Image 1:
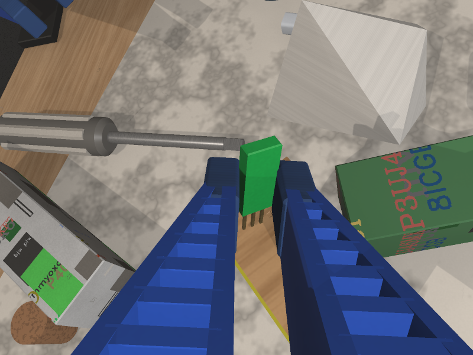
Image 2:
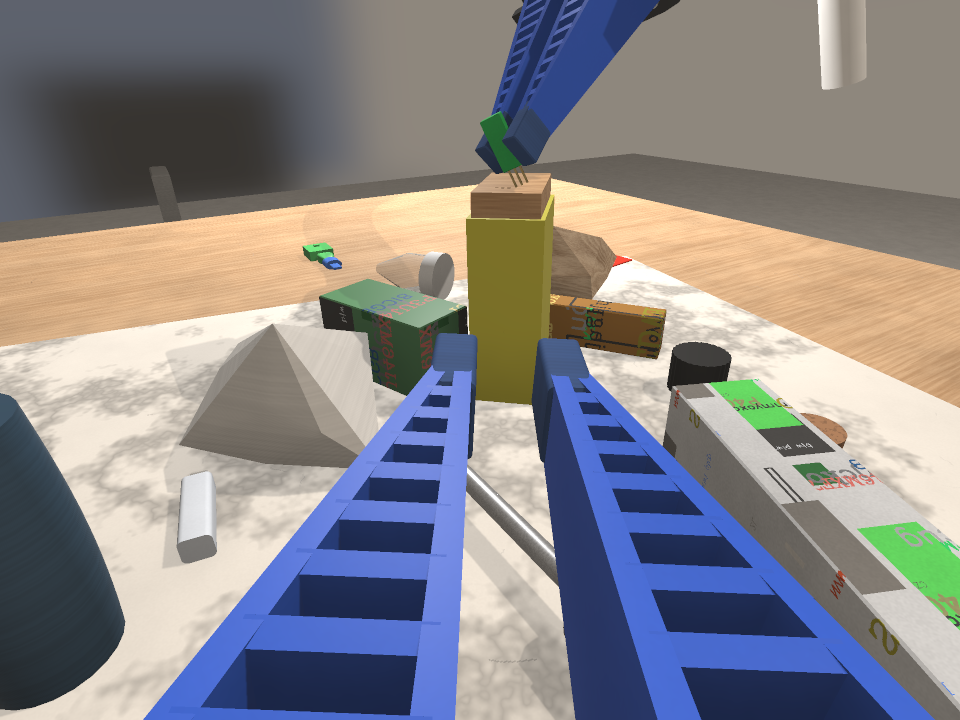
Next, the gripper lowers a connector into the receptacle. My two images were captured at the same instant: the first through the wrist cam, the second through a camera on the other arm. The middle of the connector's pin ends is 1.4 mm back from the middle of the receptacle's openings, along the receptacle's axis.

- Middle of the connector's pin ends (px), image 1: (252, 225)
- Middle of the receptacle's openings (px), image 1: (277, 208)
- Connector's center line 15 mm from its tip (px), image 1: (256, 187)
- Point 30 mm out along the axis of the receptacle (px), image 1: (254, 164)
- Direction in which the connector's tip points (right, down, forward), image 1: [-0.04, 0.69, 0.72]
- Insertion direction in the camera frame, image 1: [0.25, 0.38, 0.89]
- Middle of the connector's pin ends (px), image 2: (522, 184)
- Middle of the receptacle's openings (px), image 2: (502, 187)
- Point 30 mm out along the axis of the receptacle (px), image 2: (502, 108)
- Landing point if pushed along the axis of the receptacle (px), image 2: (522, 188)
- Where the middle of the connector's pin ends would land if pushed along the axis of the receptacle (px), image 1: (253, 226)

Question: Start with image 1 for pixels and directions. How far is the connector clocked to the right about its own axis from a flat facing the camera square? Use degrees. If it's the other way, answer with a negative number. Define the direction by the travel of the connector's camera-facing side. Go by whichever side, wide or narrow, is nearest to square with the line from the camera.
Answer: 33

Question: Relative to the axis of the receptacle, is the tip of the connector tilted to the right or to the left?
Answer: Left

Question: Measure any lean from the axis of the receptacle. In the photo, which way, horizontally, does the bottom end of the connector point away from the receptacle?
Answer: Left

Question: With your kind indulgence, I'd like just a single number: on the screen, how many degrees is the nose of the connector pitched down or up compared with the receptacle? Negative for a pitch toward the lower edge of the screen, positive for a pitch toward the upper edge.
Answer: -21°

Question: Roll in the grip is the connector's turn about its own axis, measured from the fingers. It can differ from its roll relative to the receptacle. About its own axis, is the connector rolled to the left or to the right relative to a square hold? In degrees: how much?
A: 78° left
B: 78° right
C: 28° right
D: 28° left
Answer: C

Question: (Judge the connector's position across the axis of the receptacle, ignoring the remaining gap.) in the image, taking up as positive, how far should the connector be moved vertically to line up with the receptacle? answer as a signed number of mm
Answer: +4.5 mm

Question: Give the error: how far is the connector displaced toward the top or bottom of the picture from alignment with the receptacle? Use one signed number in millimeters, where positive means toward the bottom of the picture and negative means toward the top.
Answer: +4.5 mm

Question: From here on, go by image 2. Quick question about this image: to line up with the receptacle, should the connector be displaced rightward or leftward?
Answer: It should be displaced leftward.

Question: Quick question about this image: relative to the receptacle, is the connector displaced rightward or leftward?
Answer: It's displaced rightward.
